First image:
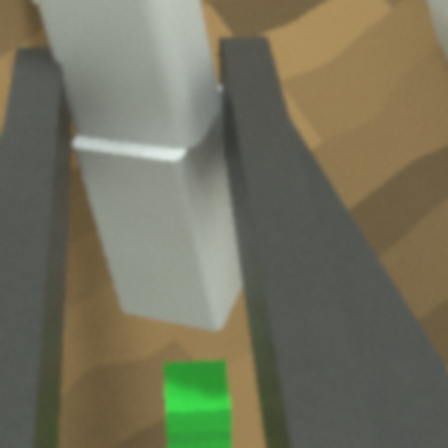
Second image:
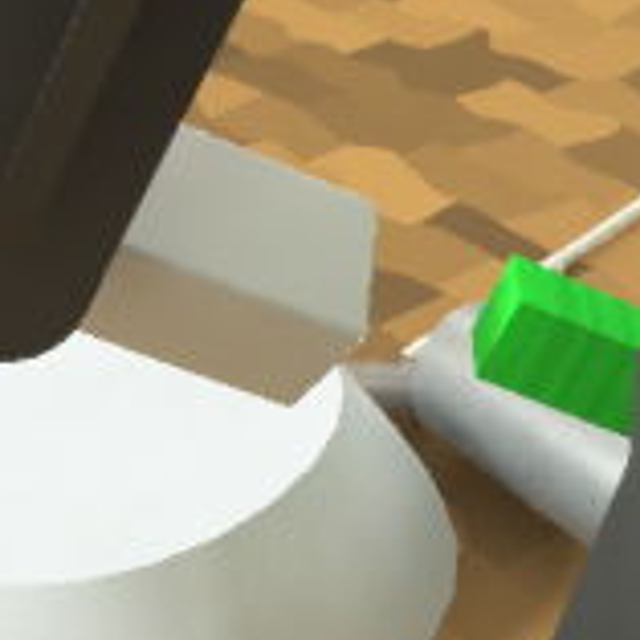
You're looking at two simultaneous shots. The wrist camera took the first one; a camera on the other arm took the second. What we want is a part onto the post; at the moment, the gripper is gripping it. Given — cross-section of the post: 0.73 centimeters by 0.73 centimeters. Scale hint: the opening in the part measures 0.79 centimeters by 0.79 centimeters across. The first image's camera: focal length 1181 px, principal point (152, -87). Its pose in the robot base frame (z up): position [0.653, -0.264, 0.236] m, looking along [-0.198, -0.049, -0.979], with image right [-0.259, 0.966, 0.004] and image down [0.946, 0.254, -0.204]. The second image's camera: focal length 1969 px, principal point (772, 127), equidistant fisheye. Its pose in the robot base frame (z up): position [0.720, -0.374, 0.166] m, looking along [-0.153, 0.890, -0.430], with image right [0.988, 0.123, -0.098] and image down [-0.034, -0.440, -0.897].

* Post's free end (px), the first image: (196, 385)
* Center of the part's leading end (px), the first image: (190, 282)
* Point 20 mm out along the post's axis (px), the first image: (192, 248)
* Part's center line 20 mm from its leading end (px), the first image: (156, 147)
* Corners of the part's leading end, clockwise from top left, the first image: (162, 235), (258, 251), (221, 334), (119, 313)
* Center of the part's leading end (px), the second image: (334, 306)
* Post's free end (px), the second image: (494, 315)
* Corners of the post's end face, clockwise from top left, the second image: (513, 253), (520, 300), (475, 377), (470, 328)
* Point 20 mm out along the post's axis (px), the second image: (253, 212)
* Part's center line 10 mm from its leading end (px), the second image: (215, 261)
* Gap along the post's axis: 11 mm
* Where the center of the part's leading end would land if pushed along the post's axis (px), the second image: (468, 362)
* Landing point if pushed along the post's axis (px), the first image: (192, 355)

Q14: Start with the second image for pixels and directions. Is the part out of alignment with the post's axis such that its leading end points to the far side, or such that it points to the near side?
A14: Far side

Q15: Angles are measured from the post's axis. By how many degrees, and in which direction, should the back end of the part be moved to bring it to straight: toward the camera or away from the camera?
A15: 10°, away from the camera

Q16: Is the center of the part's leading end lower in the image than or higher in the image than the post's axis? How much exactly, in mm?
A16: 4 mm lower

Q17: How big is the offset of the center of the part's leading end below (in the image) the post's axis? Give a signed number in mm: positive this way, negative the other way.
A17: +4

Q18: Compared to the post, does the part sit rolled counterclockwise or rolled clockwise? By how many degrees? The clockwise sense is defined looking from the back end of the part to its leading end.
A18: 26° clockwise

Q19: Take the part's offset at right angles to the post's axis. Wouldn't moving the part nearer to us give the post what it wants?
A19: Yes

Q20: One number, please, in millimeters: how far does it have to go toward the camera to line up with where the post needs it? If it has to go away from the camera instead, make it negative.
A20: +2 mm

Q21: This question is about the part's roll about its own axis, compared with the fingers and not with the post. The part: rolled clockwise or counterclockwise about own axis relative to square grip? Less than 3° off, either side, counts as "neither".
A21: Clockwise

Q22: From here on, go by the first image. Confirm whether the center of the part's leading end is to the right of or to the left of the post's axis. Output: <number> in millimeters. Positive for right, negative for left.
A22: 0
